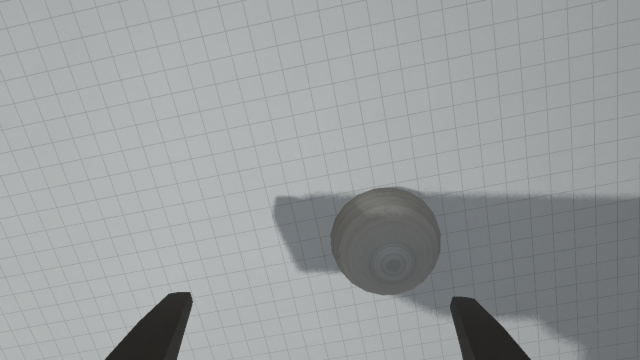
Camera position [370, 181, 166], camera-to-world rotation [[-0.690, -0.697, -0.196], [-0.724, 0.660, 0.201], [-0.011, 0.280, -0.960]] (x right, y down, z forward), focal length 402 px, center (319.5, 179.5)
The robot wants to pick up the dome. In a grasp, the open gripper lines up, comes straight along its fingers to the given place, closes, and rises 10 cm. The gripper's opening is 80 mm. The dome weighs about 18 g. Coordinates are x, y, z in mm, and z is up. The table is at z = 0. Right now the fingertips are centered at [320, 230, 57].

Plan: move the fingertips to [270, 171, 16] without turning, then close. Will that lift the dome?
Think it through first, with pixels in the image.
Open fingertips: [416, 231] and [616, 234]
Their height above the table: 16 mm
Way in: a finger hits the dome at [410, 248].
Answer: No

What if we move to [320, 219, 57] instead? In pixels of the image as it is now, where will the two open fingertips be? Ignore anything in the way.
[216, 274] and [480, 278]

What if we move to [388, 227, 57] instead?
[13, 130] and [304, 134]
